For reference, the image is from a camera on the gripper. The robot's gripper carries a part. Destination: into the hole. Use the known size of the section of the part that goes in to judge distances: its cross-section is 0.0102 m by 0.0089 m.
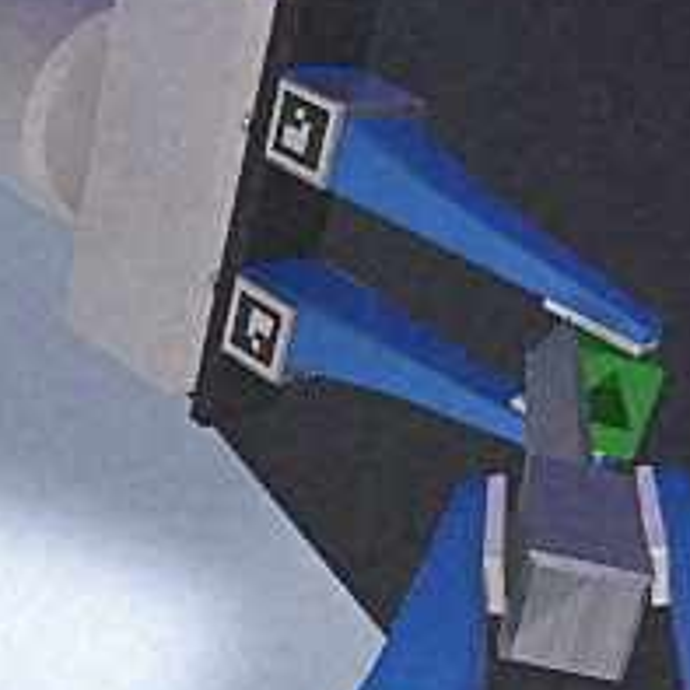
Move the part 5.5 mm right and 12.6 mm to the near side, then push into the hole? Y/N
No. That move goes the wrong way. Tilt the part's rear end 2 degrees to the far side, pivoting on its tip. Roll it 3 degrees clockwise, as seen from its rear end. Move the part 5.5 mm right and 12.6 mm to the far side. Then slide it straight in.

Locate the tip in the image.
(560,347)

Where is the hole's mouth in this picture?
(603,404)

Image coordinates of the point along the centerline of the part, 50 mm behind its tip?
(568,489)

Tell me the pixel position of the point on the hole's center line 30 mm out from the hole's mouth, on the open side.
(620,493)

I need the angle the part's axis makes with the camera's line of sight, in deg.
22 degrees

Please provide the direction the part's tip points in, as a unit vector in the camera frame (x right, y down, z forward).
[-0.01, -0.36, 0.93]

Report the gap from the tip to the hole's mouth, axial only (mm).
1.5 mm

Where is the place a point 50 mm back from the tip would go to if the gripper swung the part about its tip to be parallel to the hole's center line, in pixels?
(581,500)

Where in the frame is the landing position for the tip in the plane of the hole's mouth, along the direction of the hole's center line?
(559,343)

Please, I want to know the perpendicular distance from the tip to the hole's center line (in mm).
13.8 mm
